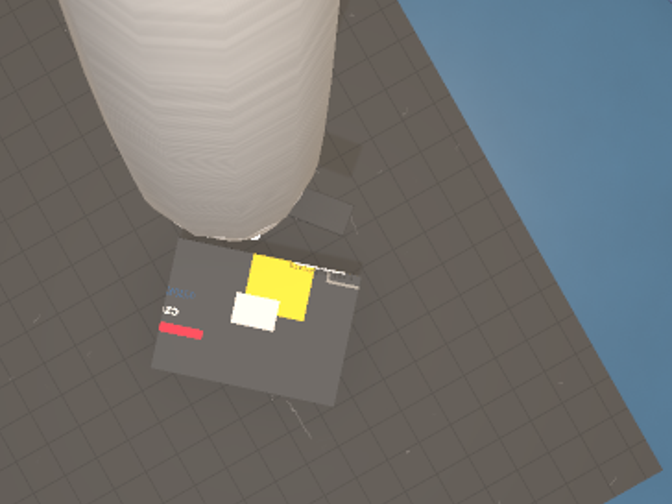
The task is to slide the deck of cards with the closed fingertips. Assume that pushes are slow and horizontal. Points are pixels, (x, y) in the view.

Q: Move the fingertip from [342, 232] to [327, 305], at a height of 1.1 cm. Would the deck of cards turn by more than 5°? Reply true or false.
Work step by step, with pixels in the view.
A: In the view, it goes mostly down.
The center of mass is at [256, 320].
The push's line passes right of the center of mass.
Pushing down, right of the center of mass, turns it clockwise.
Answer: true
